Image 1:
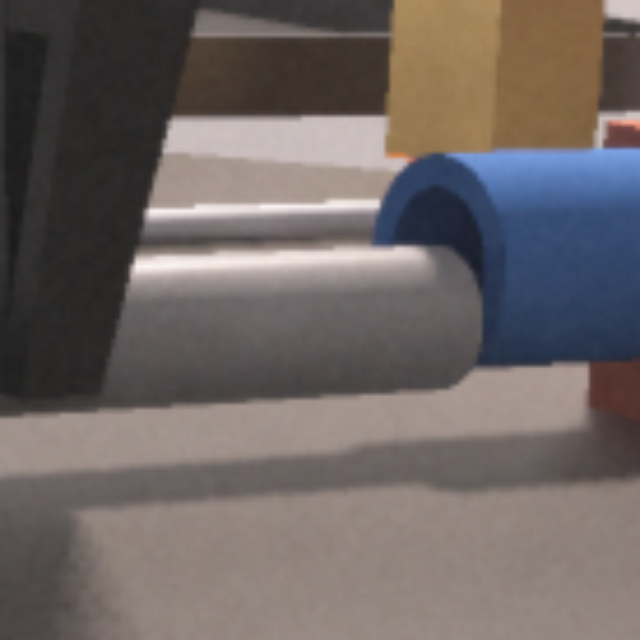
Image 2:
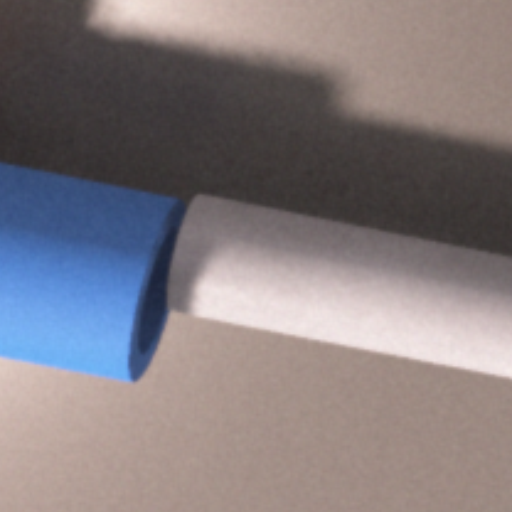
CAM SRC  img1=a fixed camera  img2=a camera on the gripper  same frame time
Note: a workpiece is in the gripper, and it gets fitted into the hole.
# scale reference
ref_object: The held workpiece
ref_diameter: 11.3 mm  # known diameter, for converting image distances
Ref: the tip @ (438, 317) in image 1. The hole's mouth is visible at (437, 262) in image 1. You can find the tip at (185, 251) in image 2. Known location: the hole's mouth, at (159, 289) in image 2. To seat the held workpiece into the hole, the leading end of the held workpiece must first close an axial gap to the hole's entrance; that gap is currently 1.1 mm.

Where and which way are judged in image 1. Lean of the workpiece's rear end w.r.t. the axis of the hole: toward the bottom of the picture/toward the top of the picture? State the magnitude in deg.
0°
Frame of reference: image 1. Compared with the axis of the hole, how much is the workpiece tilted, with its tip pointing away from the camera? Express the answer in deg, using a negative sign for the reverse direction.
0
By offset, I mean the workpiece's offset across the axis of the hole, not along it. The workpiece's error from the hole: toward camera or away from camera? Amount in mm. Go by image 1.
Toward camera, 1 mm.
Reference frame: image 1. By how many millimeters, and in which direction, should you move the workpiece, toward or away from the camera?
1 mm away from the camera
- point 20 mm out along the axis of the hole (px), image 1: (229, 271)
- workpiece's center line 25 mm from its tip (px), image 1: (174, 331)
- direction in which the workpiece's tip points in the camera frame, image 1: [0.81, -0.06, 0.58]
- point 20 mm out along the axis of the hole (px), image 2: (370, 331)
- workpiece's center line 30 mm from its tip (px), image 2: (491, 313)
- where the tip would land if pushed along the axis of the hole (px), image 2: (174, 249)
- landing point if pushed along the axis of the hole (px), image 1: (449, 317)
